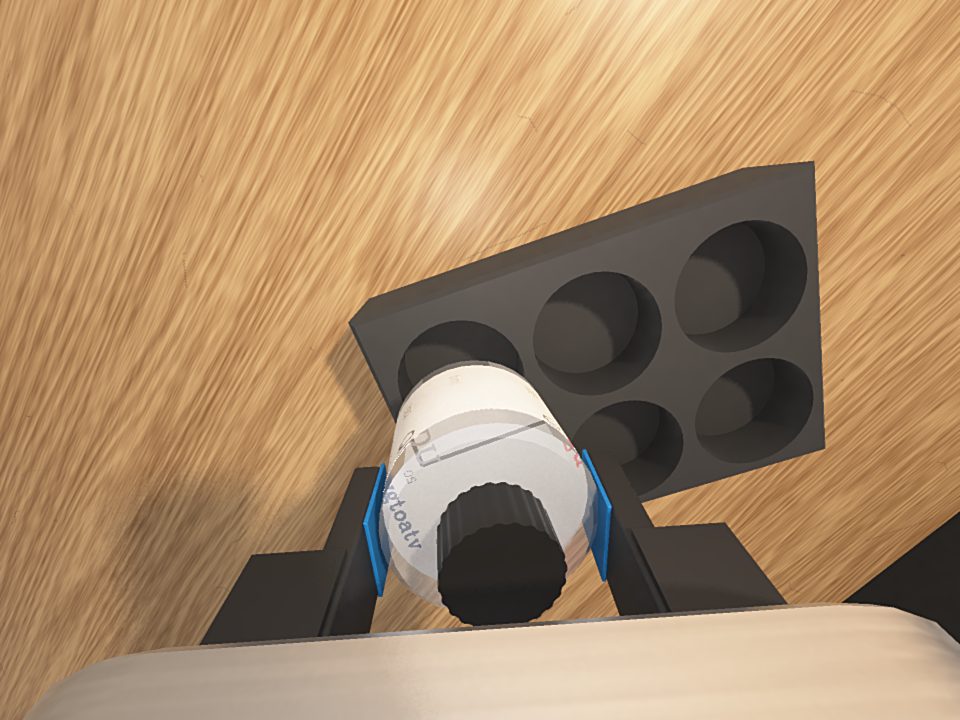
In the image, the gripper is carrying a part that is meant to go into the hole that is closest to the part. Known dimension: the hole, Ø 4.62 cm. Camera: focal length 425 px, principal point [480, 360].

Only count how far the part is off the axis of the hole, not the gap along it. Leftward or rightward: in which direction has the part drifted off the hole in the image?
Rightward
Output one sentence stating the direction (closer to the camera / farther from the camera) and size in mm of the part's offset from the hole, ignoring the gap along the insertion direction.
The part is 2.3 mm farther from the camera.
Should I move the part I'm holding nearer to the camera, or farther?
I should move it nearer.
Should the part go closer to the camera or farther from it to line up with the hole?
Closer
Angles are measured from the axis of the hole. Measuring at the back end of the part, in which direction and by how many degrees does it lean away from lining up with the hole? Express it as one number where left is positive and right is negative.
-4°
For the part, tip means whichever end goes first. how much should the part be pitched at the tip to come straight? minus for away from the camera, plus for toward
+5°
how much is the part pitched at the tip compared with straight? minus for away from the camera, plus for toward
-5°
